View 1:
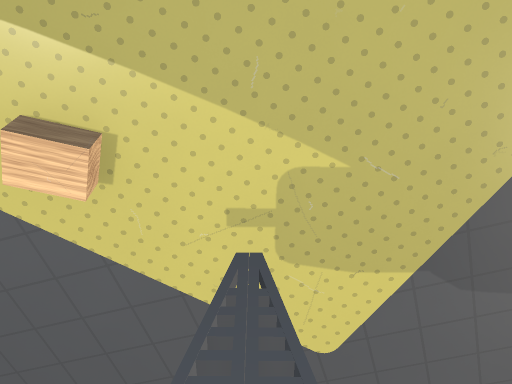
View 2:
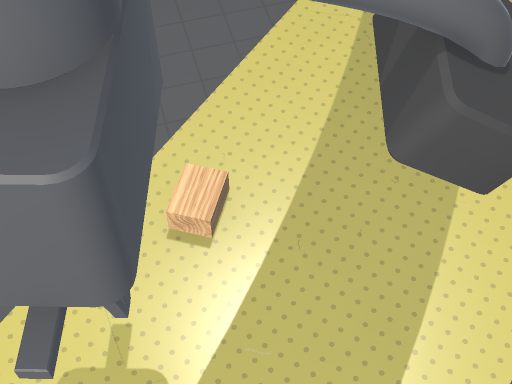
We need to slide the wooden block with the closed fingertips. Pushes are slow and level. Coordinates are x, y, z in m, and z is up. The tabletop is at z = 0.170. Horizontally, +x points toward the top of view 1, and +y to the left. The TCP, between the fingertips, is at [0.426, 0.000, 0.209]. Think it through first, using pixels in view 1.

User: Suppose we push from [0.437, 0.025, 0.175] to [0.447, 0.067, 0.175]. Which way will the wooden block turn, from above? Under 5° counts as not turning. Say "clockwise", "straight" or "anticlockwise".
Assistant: Center of mass: [53, 158]
Path: [190, 184] to [84, 161]
The line of the push goes through the center of mass.
That leaves almost no lever to turn it.
Answer: straight
